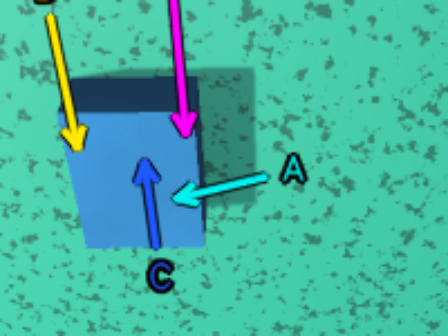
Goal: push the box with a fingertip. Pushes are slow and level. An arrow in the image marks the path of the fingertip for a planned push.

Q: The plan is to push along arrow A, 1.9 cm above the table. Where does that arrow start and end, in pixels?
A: From [264, 177] to [176, 198]

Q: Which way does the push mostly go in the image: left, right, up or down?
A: left

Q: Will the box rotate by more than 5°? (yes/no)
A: yes
